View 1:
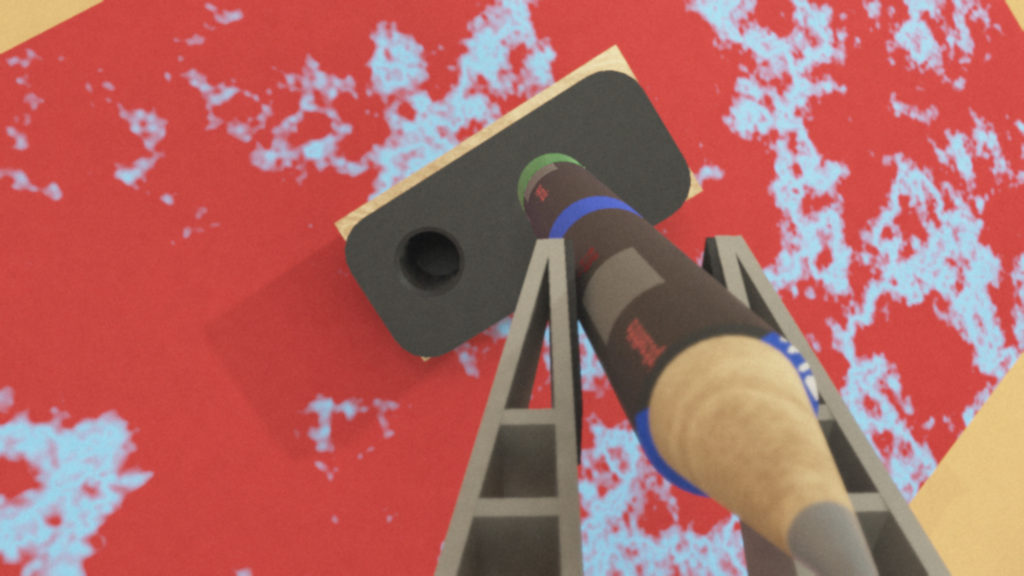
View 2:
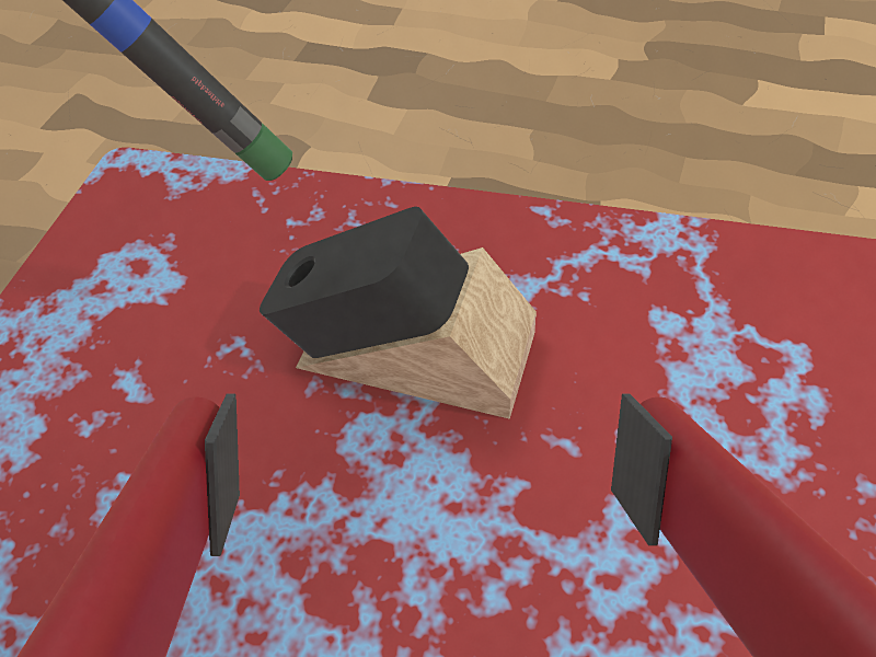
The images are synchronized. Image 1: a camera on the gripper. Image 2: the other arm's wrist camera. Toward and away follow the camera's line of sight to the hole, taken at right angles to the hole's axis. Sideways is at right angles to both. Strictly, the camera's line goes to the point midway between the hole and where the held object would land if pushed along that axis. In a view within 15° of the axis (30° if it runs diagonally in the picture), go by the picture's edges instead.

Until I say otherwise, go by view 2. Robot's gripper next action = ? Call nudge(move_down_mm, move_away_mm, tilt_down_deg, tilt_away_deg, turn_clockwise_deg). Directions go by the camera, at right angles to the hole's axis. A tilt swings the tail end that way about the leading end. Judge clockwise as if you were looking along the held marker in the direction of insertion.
nudge(21.6, 24.4, -4, 5, 0)
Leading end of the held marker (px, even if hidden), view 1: (553, 188)
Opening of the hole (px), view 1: (429, 261)
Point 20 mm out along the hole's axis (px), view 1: (420, 274)
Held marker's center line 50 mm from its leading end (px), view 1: (590, 236)
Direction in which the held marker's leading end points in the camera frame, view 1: [-0.06, -0.22, 0.97]
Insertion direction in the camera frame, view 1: [0.01, -0.15, 0.99]
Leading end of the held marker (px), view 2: (280, 167)
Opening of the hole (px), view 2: (299, 271)
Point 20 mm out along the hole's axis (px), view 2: (262, 236)
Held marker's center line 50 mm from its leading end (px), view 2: (156, 53)
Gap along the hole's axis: 40.7 mm
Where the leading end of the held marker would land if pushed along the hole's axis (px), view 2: (359, 248)
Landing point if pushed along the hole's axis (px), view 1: (548, 177)
